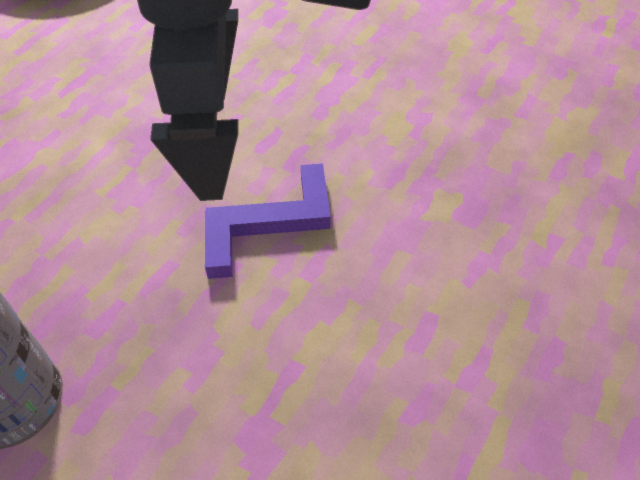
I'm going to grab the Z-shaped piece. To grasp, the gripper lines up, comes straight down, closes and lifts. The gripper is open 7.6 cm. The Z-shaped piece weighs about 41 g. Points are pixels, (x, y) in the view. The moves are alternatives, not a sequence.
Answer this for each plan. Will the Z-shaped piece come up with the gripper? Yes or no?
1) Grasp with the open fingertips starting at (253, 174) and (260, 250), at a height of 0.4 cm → Yes
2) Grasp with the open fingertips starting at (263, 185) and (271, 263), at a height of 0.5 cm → Yes
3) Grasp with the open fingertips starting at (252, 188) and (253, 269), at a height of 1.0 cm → Yes
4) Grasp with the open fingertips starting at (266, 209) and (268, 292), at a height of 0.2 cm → Yes
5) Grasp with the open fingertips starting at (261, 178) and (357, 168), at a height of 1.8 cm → No
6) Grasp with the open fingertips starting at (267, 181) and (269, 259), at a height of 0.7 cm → Yes
